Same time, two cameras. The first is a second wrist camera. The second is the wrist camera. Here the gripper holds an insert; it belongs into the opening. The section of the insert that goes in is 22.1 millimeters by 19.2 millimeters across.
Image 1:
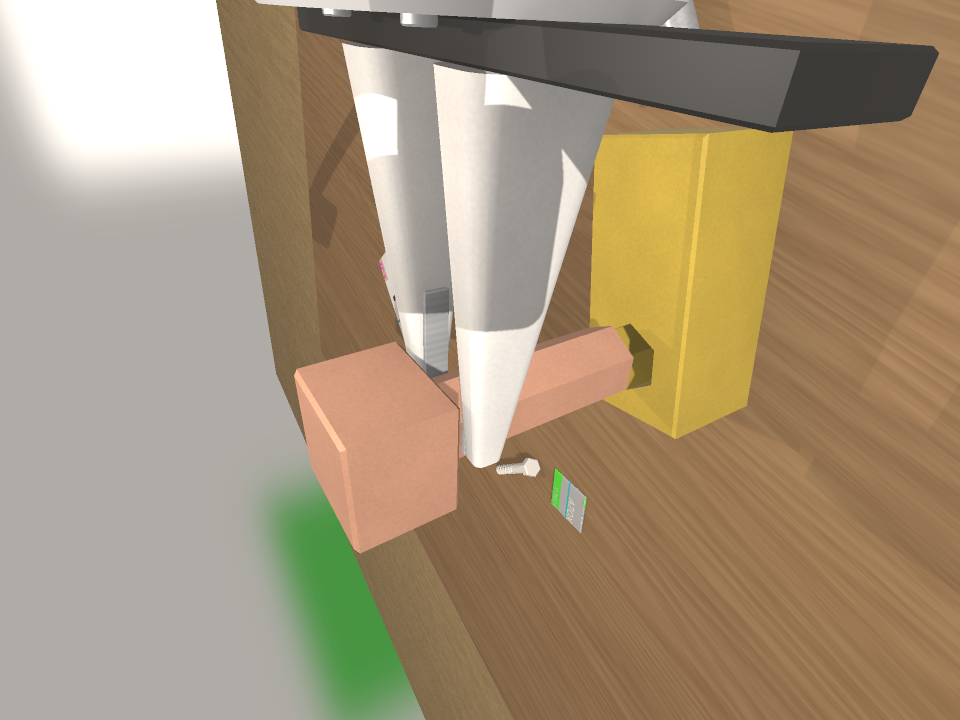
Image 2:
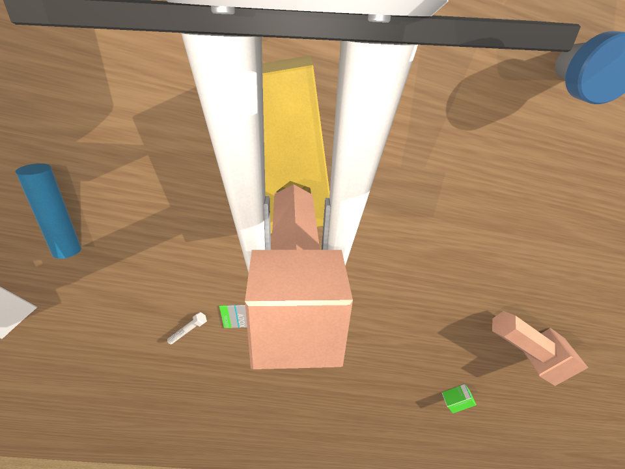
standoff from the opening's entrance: 9.3 mm
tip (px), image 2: x=293, y=203
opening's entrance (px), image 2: x=293, y=199
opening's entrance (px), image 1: x=628, y=357
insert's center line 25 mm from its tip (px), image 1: x=540, y=382
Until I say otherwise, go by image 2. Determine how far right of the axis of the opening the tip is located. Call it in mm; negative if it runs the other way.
-0.3
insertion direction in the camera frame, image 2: [-0.04, -0.56, 0.83]
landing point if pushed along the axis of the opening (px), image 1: x=629, y=350
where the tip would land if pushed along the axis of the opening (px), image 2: x=293, y=195
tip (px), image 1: x=606, y=357
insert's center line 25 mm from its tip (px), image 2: x=294, y=230
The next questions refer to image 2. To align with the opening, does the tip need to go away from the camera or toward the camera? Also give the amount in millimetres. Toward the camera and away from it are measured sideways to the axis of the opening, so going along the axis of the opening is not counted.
2.5 mm away
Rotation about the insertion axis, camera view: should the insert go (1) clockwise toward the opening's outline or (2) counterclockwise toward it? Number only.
2
